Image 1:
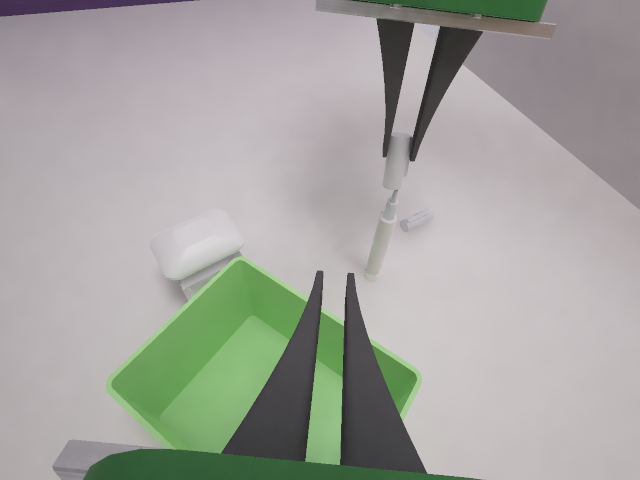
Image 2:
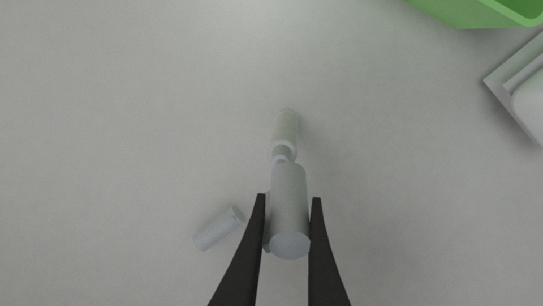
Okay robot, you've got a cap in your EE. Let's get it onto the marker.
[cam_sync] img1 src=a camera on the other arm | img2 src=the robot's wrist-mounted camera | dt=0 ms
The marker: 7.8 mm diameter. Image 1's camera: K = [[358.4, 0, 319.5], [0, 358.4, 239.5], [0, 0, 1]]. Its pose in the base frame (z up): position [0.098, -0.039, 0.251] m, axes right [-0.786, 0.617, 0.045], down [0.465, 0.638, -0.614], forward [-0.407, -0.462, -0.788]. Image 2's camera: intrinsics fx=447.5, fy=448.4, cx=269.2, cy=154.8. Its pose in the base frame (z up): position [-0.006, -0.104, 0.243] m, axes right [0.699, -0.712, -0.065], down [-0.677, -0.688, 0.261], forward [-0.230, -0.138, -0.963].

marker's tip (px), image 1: (396, 190)
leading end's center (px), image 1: (391, 186)
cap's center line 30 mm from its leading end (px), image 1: (399, 136)
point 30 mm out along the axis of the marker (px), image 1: (407, 150)
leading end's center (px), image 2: (288, 174)
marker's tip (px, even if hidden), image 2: (279, 172)
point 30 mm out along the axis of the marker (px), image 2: (274, 204)
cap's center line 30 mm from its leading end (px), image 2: (289, 242)
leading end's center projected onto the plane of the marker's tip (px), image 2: (288, 172)
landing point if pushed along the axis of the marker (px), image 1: (390, 189)
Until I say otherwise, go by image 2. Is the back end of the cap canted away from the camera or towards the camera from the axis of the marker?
away
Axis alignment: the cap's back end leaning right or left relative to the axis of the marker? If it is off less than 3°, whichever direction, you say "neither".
right
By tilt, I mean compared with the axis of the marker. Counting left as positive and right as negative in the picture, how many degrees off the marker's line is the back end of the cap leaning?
-4°
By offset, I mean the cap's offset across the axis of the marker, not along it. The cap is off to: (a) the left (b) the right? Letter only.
b
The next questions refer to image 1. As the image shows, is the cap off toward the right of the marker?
No
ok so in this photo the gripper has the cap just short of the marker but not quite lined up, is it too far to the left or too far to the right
too far to the left
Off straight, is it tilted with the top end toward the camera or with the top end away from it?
Top away
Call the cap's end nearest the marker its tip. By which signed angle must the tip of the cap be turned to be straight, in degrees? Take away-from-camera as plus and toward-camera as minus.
+21°
